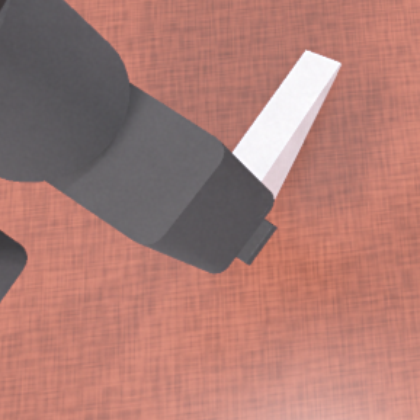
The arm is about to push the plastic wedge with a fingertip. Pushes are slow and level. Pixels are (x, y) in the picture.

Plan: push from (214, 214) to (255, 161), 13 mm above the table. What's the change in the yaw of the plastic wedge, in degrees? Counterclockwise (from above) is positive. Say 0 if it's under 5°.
0
